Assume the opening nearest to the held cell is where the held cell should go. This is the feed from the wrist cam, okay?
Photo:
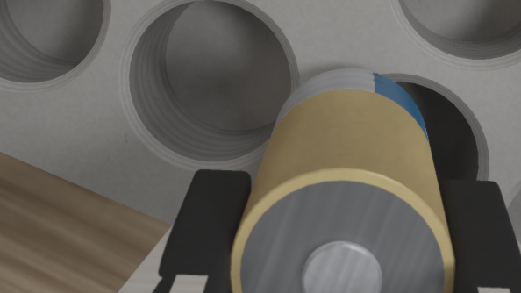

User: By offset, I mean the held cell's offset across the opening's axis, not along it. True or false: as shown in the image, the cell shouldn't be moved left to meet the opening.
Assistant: True

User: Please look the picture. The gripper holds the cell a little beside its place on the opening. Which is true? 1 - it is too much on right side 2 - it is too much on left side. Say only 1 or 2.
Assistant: 2

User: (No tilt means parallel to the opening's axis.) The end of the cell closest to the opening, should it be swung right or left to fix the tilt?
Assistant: It should be swung right.

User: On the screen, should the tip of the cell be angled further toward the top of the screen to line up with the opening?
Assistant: No

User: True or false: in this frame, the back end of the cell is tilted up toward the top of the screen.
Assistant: False

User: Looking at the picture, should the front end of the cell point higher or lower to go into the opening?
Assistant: lower

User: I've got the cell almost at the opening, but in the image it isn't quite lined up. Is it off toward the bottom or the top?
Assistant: top

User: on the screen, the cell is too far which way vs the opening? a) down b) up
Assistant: b

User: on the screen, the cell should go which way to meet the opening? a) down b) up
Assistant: a
